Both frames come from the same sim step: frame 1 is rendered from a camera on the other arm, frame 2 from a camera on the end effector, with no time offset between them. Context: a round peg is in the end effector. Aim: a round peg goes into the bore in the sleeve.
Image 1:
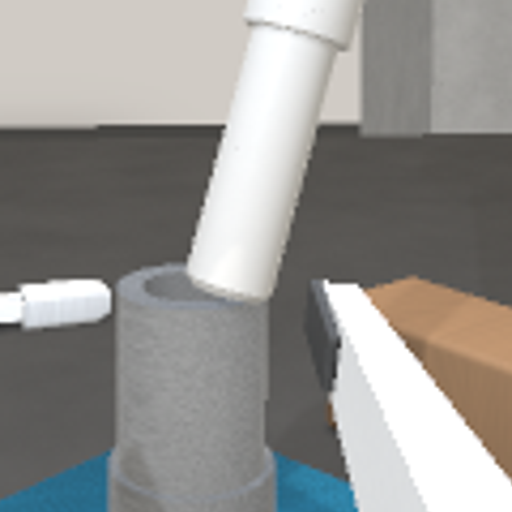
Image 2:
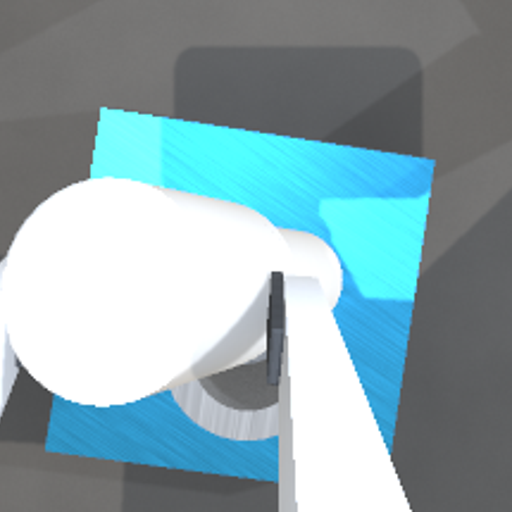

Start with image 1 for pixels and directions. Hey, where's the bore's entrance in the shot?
x=191, y=285
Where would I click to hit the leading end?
x=226, y=292
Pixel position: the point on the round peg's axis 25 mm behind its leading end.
x=260, y=165
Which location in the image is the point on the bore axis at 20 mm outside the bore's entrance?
x=191, y=190
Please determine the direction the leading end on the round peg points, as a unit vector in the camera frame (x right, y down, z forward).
[-0.27, 0.96, -0.05]
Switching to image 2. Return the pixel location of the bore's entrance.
x=249, y=354
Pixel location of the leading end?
x=296, y=279
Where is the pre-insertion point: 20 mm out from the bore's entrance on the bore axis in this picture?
x=252, y=381
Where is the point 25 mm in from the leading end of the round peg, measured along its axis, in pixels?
x=263, y=280
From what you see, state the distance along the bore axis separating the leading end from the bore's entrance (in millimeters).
3.5 mm
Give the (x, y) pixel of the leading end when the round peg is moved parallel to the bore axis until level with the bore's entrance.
x=295, y=276
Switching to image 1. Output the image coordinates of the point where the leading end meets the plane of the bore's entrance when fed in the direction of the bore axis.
x=226, y=309
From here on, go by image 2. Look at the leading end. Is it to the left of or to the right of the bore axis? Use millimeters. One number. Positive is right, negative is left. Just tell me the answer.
8.4
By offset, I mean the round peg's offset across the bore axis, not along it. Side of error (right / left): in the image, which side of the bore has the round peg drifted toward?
Right
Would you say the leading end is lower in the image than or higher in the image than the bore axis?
Higher
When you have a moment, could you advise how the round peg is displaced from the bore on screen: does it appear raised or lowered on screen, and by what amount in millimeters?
Raised, 13.9 mm
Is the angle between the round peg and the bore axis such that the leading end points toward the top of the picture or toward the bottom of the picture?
Down
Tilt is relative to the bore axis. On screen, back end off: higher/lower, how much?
Higher, 7.9°
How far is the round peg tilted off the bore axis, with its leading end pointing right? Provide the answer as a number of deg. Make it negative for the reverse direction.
16.0
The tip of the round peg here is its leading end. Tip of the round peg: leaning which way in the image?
Right
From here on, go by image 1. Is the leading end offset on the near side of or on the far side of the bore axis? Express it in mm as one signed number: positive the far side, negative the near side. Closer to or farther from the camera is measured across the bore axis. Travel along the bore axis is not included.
-14.7
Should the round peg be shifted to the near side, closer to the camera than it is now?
No
